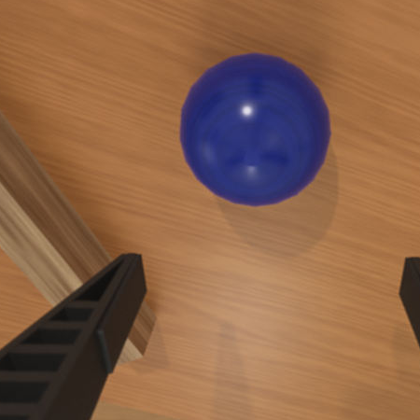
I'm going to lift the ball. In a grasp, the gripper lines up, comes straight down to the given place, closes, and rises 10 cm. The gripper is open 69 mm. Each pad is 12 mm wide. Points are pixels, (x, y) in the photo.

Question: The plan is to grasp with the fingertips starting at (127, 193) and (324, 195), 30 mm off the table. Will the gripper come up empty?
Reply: Yes
